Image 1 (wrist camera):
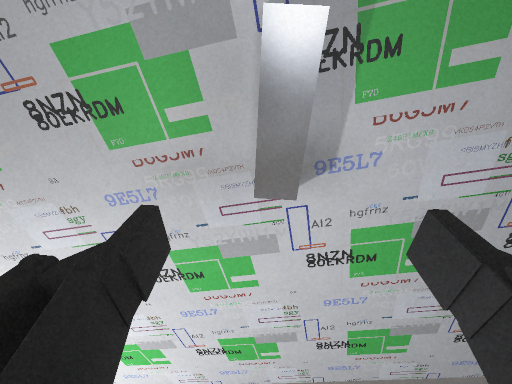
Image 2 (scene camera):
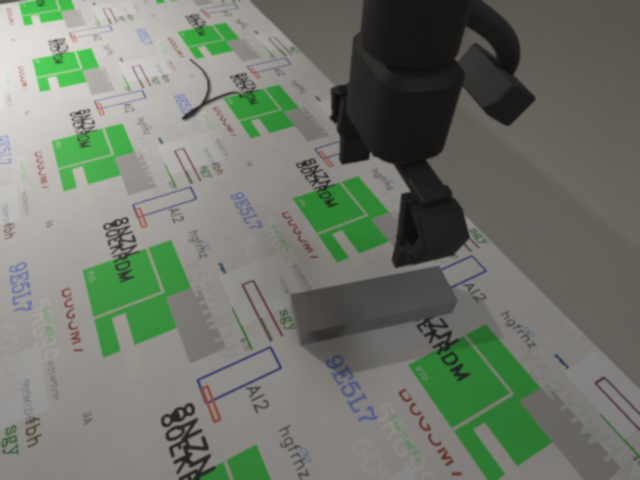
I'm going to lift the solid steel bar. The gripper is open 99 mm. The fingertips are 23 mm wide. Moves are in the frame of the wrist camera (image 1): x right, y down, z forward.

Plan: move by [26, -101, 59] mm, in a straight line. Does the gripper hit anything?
No

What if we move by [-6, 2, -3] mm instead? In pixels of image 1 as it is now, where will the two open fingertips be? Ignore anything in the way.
[147, 234] and [403, 239]
